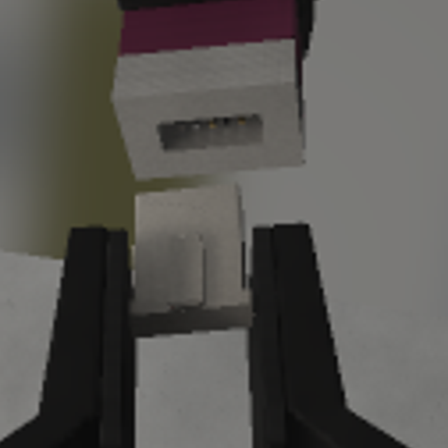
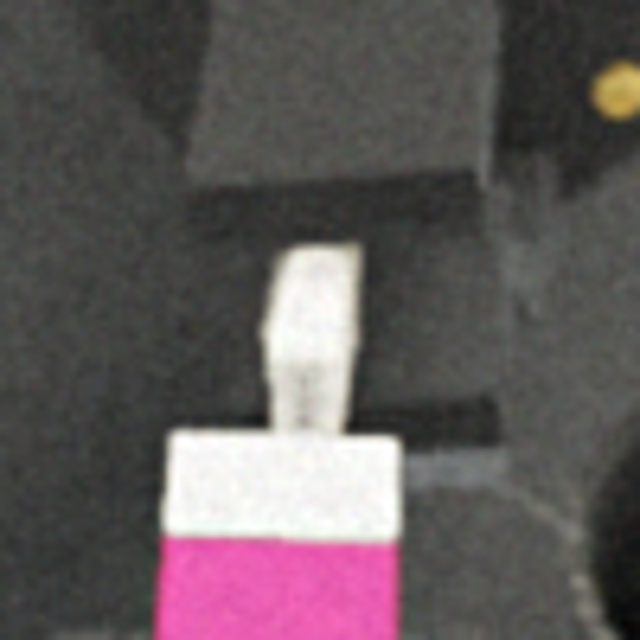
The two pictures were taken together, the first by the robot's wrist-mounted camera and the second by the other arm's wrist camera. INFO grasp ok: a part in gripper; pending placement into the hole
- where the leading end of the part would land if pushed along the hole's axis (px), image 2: (299, 528)
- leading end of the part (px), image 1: (189, 198)
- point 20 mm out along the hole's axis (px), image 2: (294, 357)
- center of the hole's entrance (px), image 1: (211, 133)
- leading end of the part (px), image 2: (303, 422)
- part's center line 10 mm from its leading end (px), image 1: (190, 263)
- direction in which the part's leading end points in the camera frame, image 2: [-0.11, 0.80, -0.59]
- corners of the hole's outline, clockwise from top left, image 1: (155, 123), (261, 113), (265, 143), (163, 152)
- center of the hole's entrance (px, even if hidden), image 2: (285, 551)
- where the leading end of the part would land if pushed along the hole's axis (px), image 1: (192, 140)
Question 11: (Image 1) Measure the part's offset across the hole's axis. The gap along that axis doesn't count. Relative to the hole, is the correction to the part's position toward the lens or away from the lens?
Toward the lens
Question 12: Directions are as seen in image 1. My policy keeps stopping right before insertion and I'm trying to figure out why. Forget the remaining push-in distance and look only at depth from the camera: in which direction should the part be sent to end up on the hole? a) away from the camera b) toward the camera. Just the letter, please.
b
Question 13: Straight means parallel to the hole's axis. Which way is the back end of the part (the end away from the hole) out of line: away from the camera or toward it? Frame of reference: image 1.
Away from the camera
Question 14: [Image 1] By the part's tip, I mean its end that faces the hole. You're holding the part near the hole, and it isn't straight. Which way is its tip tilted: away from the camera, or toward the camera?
toward
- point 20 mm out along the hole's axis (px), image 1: (205, 250)
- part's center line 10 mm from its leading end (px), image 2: (316, 335)
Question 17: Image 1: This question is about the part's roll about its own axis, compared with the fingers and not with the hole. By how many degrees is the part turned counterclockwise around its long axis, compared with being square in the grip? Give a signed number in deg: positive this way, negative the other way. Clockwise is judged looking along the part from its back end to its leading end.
8
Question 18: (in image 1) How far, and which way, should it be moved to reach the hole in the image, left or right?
2.3 mm right
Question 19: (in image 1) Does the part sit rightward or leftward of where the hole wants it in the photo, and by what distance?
Leftward, 2.3 mm
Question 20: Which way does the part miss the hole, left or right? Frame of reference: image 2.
right
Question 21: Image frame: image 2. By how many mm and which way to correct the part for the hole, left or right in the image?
0.9 mm left
